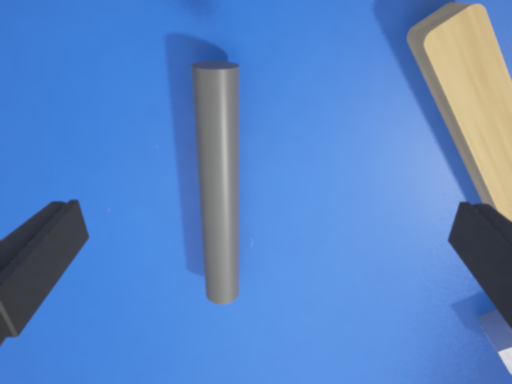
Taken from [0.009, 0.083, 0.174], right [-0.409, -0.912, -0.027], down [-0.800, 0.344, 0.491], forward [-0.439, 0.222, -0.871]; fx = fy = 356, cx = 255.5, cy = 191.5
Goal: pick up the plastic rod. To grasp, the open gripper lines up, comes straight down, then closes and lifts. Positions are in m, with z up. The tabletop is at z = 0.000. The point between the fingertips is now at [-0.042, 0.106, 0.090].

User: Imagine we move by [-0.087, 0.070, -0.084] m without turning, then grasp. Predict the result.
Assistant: It's held firmly, and lifts cleanly.
